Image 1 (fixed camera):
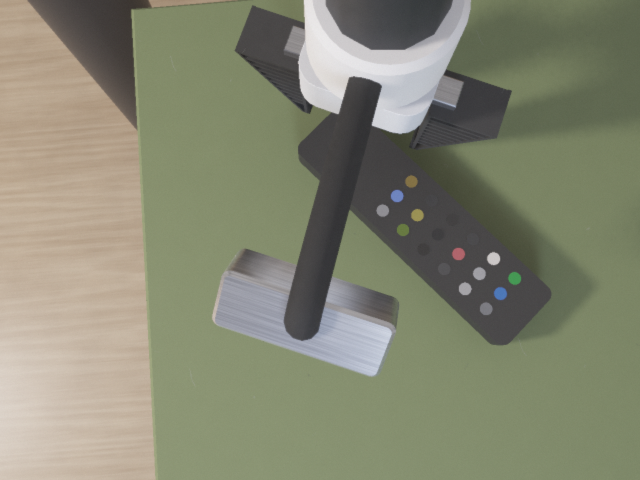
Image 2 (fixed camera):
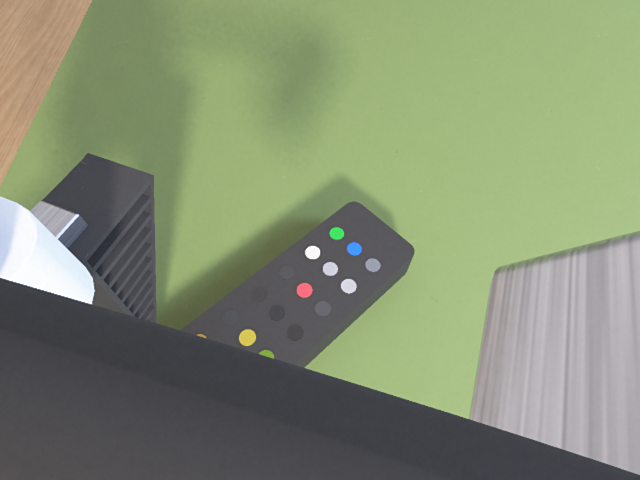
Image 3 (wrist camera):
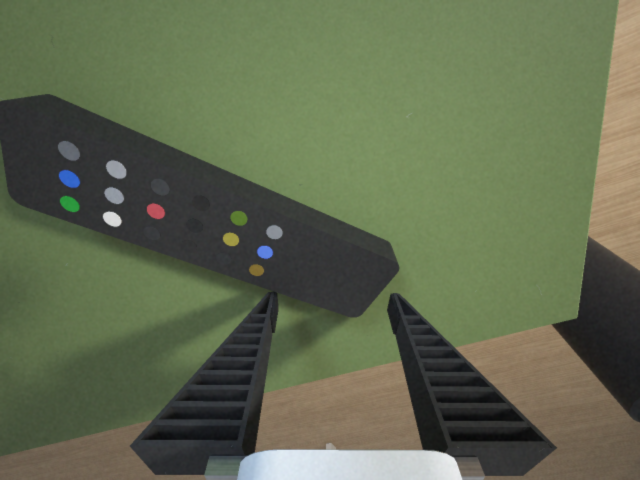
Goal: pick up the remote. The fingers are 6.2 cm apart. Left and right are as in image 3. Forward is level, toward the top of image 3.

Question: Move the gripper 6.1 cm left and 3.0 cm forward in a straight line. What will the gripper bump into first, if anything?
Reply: The remote
